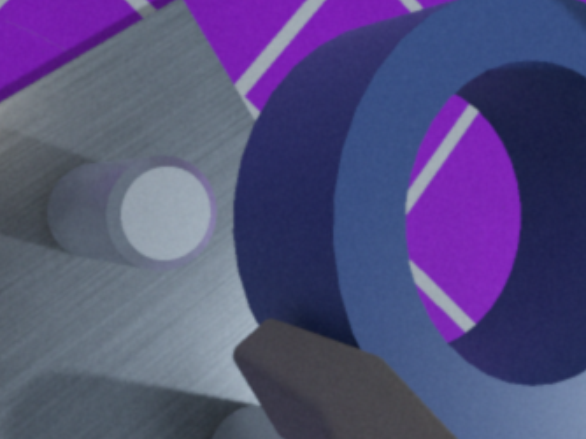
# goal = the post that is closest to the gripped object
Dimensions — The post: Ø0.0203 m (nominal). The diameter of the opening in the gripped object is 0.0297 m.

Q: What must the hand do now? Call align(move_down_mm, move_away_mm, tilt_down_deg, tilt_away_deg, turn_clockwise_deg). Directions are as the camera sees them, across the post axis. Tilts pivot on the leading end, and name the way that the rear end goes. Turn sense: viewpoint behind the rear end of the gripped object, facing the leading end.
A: align(0.8, -2.3, 0, 1, 0)
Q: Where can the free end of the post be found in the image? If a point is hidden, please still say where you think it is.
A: [166, 213]
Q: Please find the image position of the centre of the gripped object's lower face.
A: [414, 215]
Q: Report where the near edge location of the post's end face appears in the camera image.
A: [121, 211]
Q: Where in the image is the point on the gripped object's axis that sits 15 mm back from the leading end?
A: [496, 218]
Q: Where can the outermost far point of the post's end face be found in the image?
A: [210, 214]
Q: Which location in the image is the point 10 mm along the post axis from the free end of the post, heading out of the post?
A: [186, 213]
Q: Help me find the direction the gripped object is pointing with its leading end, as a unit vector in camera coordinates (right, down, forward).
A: [-0.50, 0.10, 0.86]
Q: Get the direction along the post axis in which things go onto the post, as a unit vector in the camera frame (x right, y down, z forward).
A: [-0.51, 0.11, 0.86]
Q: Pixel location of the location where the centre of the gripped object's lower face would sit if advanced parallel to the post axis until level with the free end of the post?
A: [179, 208]
